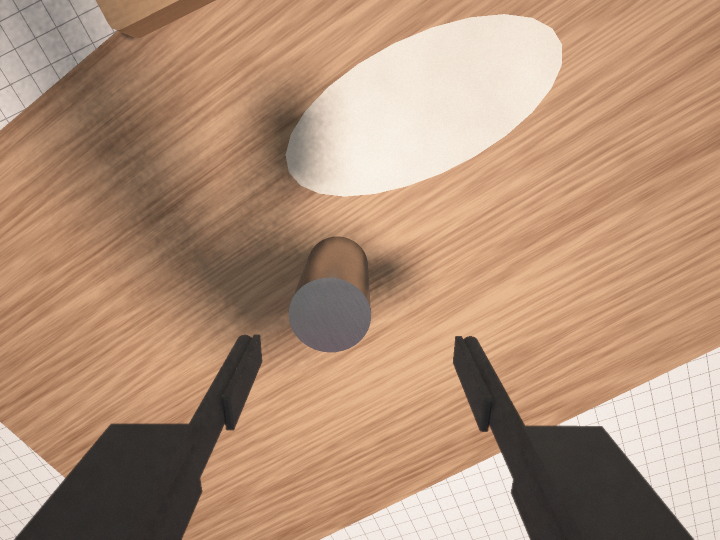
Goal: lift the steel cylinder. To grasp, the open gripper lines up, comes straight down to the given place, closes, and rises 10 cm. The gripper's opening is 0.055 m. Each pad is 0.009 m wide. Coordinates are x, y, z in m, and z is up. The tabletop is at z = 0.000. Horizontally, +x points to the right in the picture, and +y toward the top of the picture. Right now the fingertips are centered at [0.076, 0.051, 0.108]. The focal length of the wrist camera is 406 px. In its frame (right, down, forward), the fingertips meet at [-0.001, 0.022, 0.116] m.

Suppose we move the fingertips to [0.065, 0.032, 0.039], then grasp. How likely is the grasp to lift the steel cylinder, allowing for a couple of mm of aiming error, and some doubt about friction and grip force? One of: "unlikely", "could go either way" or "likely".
could go either way

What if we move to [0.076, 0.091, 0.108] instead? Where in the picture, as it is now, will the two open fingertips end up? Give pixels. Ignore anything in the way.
[249, 209] and [465, 211]

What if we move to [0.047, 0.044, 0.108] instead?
[163, 369] and [352, 370]

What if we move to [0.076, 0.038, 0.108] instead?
[265, 385] and [450, 386]

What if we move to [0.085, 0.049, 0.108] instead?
[292, 353] and [483, 354]
